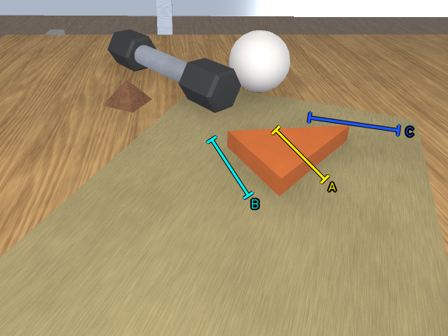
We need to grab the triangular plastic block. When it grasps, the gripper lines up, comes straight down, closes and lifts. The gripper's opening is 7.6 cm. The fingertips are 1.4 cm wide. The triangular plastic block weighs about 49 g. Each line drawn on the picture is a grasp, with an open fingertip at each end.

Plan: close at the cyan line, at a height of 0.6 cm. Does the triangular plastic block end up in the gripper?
No.
